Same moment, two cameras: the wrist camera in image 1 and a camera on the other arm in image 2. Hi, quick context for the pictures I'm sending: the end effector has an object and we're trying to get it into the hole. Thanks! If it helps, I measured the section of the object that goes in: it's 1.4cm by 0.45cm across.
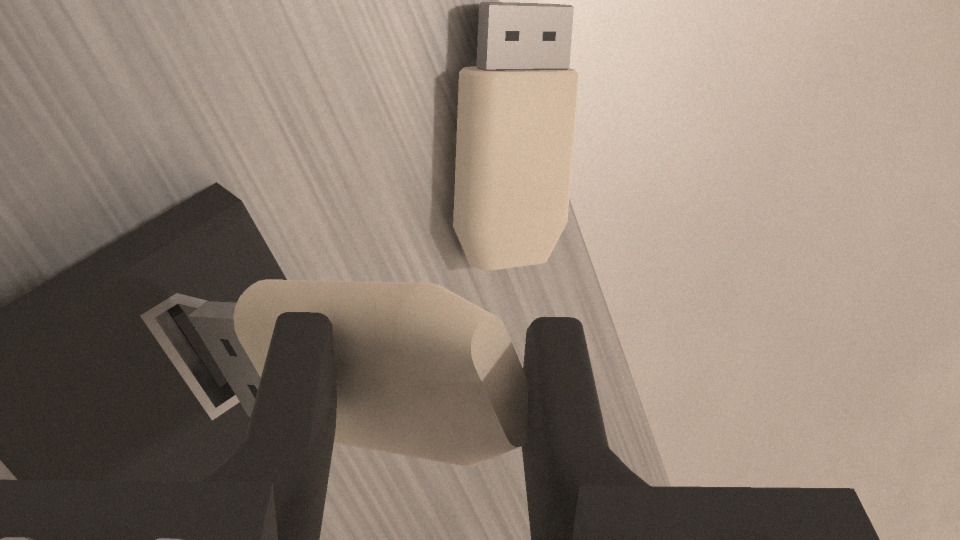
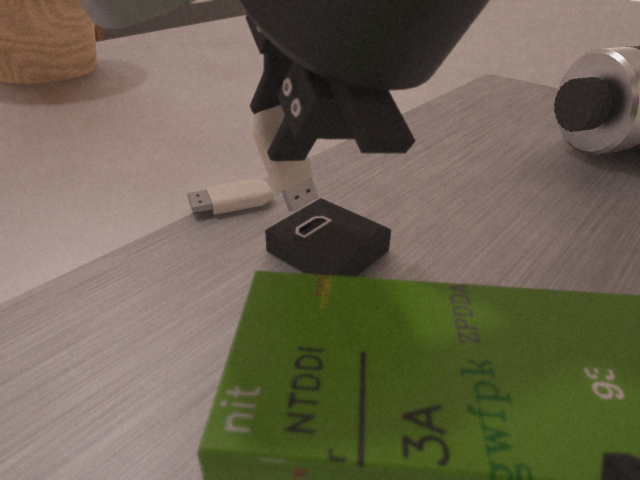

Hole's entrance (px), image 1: x=204, y=352
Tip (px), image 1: x=232, y=354
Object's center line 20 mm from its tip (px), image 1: x=359, y=367
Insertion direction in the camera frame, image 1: [-0.51, -0.28, 0.81]
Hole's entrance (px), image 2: x=311, y=225
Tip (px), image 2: x=302, y=204
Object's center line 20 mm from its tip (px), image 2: x=284, y=155
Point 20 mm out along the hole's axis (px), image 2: x=311, y=181
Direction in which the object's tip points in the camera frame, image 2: [0.33, 0.89, 0.31]
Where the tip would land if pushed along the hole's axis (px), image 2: x=302, y=226
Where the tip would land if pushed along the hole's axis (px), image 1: x=206, y=323

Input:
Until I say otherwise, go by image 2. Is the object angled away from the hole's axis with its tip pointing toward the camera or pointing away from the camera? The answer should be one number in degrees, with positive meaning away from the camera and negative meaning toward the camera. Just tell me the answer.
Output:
-16

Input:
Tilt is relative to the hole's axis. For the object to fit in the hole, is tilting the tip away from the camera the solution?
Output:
Yes

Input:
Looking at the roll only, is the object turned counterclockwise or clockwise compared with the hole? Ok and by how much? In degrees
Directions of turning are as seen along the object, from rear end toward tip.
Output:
Clockwise, 3 degrees

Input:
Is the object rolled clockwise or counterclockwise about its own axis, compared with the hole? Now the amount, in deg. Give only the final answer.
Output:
Clockwise, 3 degrees

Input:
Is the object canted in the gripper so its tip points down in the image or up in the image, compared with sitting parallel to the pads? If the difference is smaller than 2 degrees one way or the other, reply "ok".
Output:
Down

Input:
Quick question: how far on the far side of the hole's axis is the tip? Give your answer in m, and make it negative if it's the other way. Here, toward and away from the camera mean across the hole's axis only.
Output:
-0.0009

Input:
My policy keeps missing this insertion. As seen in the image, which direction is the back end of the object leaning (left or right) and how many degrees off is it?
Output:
Left, 19 degrees

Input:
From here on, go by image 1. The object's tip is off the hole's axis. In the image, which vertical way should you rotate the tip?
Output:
Up

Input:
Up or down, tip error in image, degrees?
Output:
Down 11°

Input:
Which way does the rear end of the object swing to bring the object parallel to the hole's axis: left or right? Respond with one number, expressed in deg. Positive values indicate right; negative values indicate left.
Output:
-22

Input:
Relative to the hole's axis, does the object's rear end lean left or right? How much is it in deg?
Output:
Right, 22 degrees
